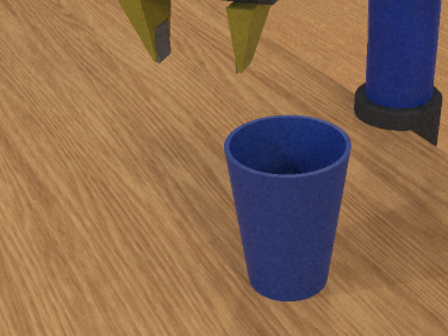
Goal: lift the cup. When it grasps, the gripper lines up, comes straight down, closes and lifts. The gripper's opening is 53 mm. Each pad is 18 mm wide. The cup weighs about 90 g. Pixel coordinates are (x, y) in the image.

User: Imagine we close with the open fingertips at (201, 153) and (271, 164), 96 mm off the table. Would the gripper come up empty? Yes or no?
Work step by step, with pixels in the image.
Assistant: Way in: clear.
The fingers overlap it by 19 mm from their tips.
Width at the pads: 6 mm
Once gripped, the pads press on it head-on.
Weight: about 90 g
Center of mass: (287, 216), 40 mm horizontally from the middle of where it's gripped
The pads can hold that.
Answer: No
